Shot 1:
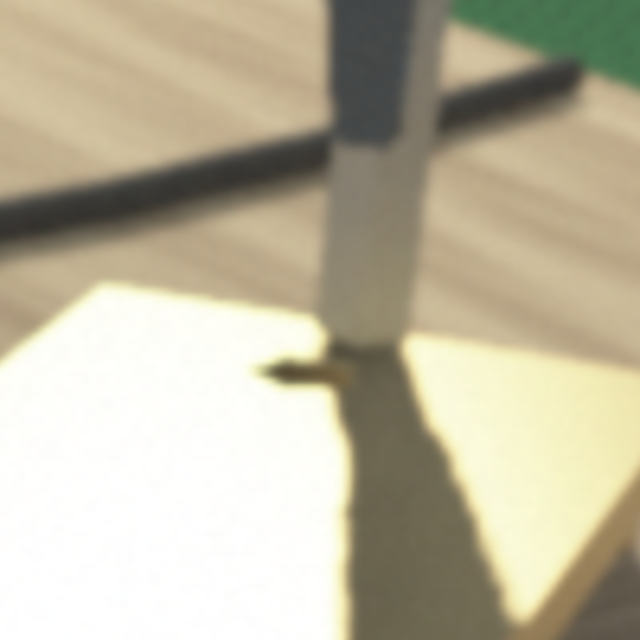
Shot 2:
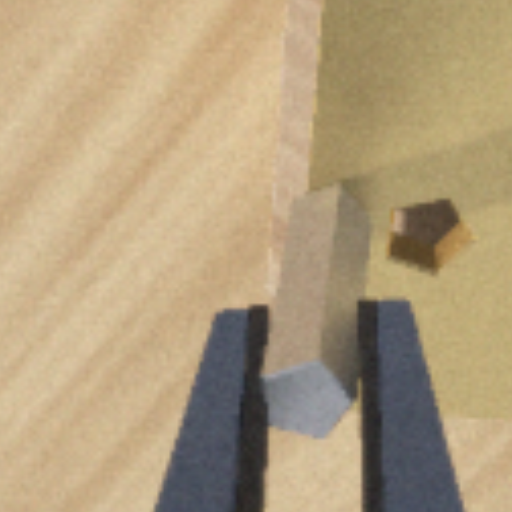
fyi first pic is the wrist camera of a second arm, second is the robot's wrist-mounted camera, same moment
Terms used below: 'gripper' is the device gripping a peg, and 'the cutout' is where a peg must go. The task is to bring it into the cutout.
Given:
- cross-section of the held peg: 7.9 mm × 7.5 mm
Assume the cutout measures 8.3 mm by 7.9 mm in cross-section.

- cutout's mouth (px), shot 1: (304, 373)
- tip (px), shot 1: (362, 334)
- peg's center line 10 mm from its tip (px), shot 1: (377, 215)
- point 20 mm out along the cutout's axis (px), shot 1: (316, 129)
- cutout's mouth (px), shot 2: (428, 237)
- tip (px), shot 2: (329, 219)
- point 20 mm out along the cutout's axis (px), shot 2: (438, 357)
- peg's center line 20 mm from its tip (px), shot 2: (314, 329)
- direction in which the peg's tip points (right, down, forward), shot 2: [0.00, -0.44, 0.90]
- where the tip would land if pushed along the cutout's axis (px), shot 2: (329, 216)
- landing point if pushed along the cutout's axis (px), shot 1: (362, 339)

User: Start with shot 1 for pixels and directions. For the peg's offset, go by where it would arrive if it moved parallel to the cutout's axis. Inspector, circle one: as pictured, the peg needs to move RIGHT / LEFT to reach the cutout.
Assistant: Left

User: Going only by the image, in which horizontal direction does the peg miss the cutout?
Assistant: Rightward

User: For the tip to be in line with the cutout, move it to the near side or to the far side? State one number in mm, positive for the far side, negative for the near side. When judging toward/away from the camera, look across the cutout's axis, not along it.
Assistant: -9

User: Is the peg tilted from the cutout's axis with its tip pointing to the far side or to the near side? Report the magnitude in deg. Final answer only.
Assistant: 3 degrees to the near side

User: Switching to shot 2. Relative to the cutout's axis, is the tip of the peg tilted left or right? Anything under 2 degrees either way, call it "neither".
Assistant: right

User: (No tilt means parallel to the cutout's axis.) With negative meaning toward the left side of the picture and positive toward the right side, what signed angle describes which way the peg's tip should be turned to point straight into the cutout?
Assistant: -3°

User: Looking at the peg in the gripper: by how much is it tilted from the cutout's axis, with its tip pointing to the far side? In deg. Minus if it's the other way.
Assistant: +3

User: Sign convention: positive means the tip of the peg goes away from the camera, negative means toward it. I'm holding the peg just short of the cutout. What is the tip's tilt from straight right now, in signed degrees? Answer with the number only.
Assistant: 3

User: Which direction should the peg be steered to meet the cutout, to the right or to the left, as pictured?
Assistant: It should be steered to the right.
